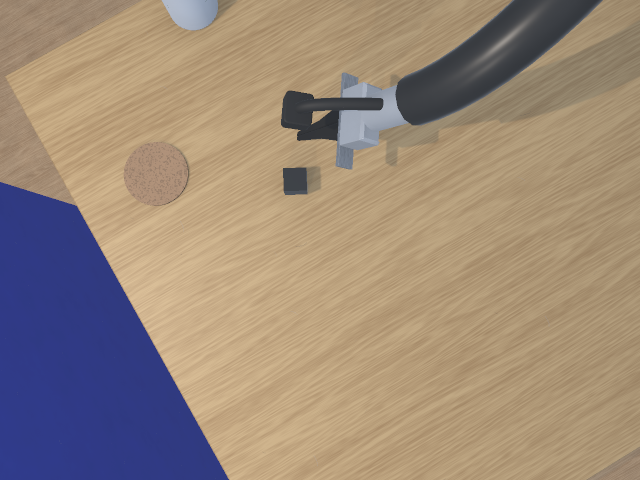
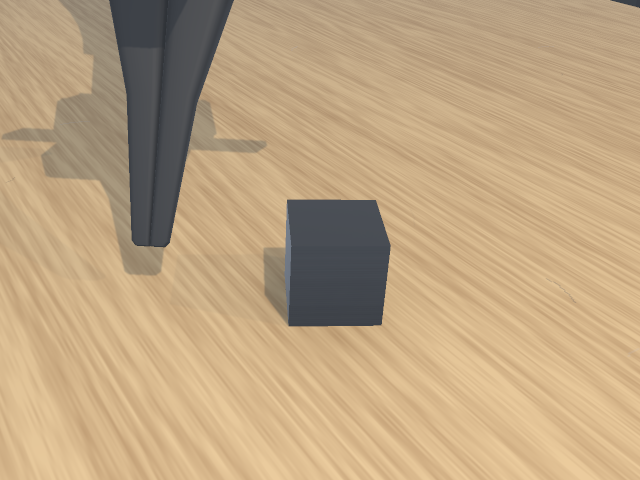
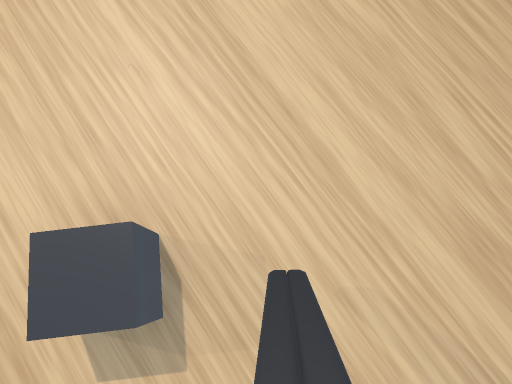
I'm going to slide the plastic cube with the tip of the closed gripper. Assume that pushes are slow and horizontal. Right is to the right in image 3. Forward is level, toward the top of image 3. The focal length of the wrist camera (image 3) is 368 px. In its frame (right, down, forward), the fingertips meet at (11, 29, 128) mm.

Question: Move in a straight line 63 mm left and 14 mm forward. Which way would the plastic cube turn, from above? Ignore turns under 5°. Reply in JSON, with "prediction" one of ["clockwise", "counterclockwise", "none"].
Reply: {"prediction": "counterclockwise"}

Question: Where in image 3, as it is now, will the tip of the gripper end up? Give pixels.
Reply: (109, 234)
